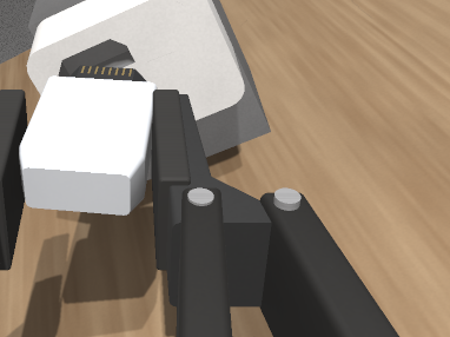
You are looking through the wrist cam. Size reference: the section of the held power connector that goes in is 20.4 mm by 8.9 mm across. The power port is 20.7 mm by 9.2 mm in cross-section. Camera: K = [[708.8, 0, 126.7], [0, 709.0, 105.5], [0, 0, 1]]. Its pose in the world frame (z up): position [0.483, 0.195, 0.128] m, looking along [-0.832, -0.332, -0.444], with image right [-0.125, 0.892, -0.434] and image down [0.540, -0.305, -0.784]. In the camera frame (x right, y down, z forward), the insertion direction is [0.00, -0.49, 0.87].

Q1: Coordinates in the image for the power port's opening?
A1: [93, 63]
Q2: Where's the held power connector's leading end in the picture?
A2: [108, 81]
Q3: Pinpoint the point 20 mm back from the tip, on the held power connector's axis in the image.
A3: [95, 124]
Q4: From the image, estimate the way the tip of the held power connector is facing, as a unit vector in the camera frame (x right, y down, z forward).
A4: [0.13, -0.54, 0.83]
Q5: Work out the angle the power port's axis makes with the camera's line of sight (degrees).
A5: 26°
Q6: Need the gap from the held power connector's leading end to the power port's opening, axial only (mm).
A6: 8.3 mm
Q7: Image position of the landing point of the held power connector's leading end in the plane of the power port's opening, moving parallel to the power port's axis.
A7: [108, 67]
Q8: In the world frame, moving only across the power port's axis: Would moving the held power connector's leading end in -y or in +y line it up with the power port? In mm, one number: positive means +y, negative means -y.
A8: -3.2
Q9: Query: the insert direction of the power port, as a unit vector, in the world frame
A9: [-0.99, -0.14, 0.00]
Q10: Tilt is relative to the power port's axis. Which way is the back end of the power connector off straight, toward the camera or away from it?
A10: Away from the camera, by 4°.
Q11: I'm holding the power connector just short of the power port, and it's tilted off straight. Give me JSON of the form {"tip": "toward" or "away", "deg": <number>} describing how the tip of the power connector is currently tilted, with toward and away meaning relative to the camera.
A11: {"tip": "toward", "deg": 4}
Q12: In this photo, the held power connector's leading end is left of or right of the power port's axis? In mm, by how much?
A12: Right, 4.2 mm
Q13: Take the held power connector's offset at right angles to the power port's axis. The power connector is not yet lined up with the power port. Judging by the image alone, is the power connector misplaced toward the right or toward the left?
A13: Toward the right
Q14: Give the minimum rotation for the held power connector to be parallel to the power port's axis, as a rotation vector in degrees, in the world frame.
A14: [0, 0, 8]
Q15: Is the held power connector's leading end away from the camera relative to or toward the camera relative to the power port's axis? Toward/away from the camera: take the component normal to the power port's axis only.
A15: Away
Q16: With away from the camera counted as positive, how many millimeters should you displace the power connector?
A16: -0.8 mm
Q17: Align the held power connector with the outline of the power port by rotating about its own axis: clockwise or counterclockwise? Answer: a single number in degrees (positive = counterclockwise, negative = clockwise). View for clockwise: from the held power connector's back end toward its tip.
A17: 26
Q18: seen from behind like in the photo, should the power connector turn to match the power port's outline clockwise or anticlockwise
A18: anticlockwise
